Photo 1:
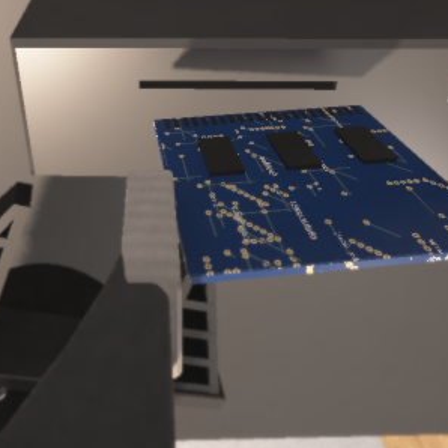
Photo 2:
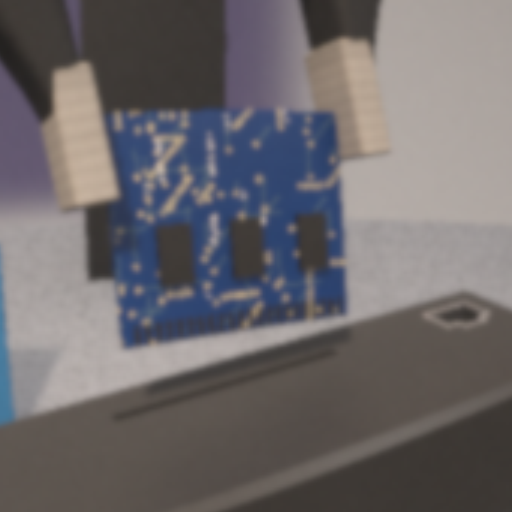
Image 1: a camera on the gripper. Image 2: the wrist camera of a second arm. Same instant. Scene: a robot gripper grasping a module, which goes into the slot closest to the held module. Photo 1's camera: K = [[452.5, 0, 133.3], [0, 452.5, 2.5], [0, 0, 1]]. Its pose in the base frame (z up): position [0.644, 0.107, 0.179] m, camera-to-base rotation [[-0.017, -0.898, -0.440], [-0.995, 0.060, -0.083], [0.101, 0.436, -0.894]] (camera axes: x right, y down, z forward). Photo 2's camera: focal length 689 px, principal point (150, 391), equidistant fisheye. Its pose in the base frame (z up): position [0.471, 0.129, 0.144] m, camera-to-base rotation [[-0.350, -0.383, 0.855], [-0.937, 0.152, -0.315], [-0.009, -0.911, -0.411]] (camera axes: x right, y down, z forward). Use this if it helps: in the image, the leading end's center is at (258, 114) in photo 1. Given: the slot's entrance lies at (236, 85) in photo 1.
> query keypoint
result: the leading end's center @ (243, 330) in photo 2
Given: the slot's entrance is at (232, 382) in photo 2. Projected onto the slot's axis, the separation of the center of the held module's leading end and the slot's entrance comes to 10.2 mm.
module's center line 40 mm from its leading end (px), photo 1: (356, 263)
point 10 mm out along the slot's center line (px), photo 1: (244, 112)
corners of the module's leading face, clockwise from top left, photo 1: (155, 119), (357, 104), (357, 110), (155, 125)
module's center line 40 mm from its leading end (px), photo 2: (226, 111)
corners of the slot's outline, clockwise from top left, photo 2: (111, 415), (332, 349), (339, 353), (115, 421)
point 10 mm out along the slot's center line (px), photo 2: (227, 334)
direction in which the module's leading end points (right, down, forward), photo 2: [0.09, 0.96, 0.26]
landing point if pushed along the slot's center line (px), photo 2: (247, 379)
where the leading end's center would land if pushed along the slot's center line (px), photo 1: (249, 87)
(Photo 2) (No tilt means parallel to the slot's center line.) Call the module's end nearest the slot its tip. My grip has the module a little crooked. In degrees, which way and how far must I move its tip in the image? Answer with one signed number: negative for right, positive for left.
-2°
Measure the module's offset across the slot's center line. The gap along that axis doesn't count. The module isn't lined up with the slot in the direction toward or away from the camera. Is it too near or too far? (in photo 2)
Too far
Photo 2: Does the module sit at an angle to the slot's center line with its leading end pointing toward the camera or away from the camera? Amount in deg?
toward, 12°
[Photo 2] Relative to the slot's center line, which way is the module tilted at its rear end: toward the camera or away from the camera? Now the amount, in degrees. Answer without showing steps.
away, 12°
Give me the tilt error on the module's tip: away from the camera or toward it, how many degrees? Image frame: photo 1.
Away from the camera, 7°
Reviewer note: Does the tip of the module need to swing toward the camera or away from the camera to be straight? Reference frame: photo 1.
The tip needs to swing 7° toward the camera.
